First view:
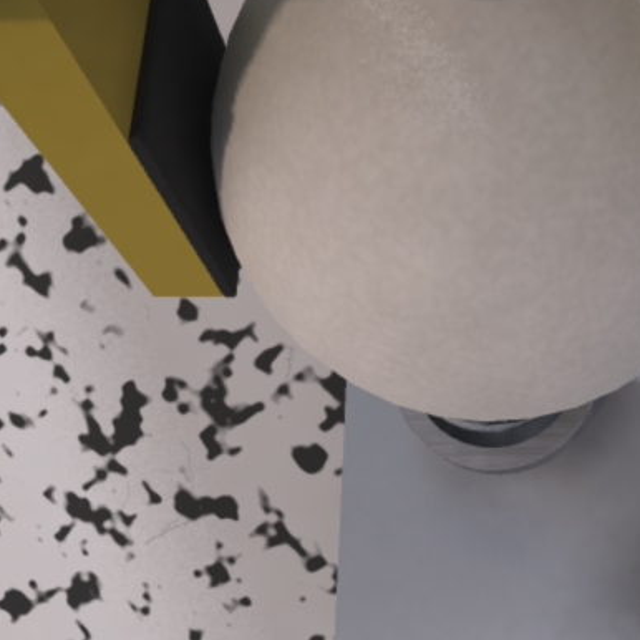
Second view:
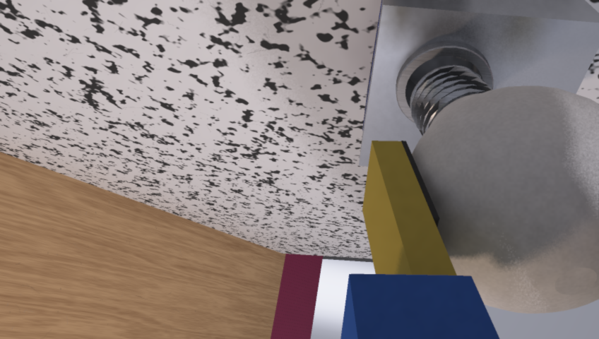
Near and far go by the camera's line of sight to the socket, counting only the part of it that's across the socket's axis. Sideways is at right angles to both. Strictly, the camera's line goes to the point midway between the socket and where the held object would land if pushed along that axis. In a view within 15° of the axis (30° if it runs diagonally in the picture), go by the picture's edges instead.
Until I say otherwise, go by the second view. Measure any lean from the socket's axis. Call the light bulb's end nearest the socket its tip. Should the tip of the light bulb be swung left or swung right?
It should be swung right.
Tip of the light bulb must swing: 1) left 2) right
2
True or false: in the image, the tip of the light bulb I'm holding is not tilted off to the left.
False
